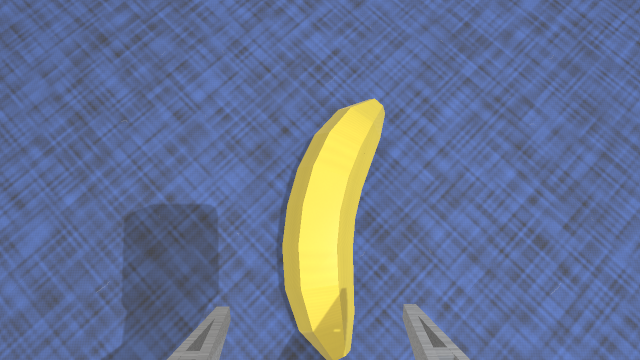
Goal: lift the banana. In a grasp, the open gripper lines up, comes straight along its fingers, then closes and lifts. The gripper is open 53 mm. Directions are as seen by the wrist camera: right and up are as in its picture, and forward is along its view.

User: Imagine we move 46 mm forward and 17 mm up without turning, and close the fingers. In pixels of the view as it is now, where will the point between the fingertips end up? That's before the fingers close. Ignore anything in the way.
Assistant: [317, 233]

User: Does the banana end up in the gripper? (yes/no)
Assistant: no
